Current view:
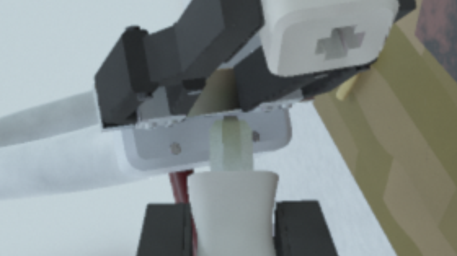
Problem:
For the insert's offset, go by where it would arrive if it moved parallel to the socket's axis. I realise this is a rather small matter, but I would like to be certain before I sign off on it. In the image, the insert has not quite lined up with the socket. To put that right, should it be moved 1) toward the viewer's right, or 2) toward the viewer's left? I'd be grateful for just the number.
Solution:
1
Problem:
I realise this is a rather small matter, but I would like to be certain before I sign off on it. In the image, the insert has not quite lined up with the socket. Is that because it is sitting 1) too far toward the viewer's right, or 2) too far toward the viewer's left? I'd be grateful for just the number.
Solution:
2
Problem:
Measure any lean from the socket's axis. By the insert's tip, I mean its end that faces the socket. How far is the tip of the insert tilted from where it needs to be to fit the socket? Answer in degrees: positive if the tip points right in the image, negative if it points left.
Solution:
+10°
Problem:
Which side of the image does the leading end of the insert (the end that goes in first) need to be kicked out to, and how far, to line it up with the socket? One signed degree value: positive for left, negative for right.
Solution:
10°
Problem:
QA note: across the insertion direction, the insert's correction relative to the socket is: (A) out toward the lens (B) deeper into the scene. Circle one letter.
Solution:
A
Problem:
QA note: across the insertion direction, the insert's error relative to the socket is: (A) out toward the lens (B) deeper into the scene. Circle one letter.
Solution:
B
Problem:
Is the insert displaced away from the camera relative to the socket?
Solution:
Yes
